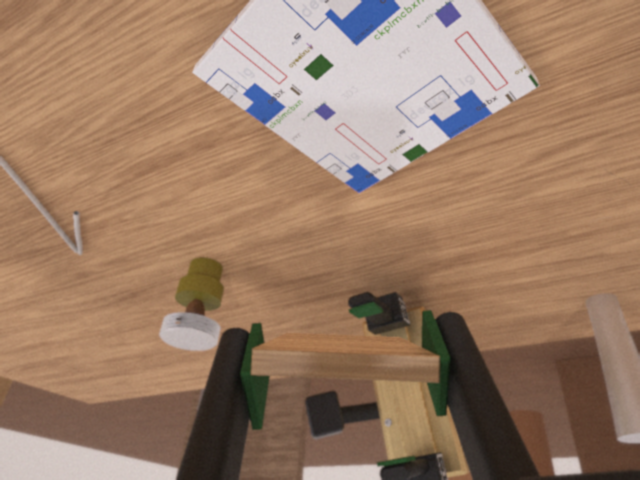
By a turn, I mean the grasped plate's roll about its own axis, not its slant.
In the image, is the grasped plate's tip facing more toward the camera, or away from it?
away
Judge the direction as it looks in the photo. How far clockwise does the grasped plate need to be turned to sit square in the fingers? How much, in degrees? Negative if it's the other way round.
-6.4
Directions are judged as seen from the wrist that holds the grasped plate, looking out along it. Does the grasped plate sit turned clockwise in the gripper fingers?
yes
